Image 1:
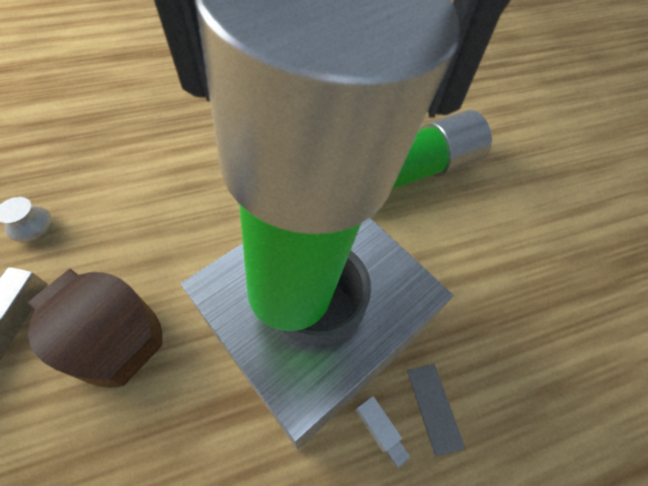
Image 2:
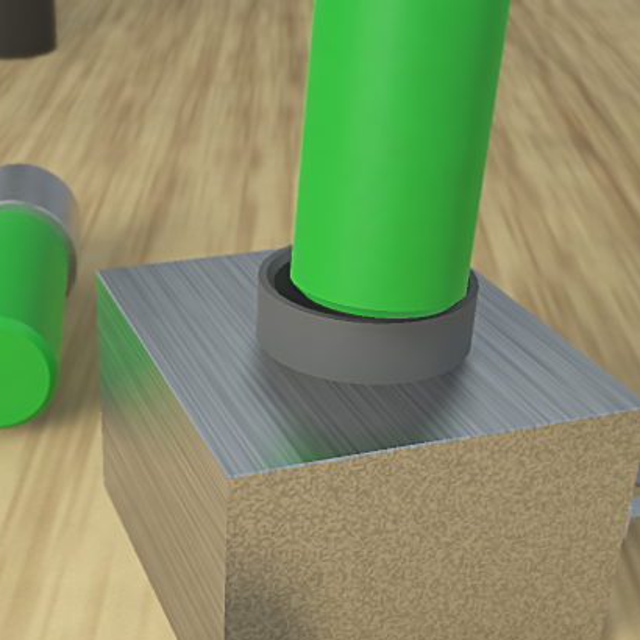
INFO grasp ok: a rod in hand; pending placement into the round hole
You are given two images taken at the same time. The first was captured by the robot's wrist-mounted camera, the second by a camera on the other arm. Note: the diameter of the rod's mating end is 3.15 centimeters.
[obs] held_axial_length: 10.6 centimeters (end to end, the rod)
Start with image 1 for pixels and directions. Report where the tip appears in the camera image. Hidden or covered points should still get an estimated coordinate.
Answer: (289, 292)
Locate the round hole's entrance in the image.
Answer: (318, 284)
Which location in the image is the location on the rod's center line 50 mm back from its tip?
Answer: (300, 218)
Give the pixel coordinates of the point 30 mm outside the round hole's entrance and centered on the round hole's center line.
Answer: (322, 245)
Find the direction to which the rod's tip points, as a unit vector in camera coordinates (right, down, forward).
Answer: [-0.14, 0.51, 0.85]
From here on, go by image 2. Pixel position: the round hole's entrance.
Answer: (367, 276)
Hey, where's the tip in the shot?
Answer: (376, 291)
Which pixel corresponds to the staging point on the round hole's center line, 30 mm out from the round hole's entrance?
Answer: (380, 119)
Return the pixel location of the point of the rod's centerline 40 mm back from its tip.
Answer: (404, 62)
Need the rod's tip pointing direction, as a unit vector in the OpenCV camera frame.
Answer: [-0.05, 0.89, 0.45]
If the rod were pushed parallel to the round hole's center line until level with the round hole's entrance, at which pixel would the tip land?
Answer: (375, 303)
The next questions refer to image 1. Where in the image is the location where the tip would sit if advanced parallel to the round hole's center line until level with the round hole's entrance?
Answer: (289, 294)
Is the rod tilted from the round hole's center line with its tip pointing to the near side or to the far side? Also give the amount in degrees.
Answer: far side, 1°
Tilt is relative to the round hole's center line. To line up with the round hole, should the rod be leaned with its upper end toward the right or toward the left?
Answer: Its upper end should be leaned toward the left.
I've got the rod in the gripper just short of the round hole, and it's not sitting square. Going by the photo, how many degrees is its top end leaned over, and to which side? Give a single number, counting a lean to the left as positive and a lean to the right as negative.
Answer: -5°
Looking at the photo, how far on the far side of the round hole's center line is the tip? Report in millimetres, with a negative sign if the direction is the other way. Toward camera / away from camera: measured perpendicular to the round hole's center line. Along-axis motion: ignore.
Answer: -4
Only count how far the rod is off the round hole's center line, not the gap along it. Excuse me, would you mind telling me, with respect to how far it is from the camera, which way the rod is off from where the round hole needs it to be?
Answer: Too near the camera
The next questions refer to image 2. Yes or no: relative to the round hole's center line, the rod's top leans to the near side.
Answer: no
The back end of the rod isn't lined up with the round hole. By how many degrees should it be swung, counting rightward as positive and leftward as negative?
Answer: -2°
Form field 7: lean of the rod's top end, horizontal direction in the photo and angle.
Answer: Right, 2°
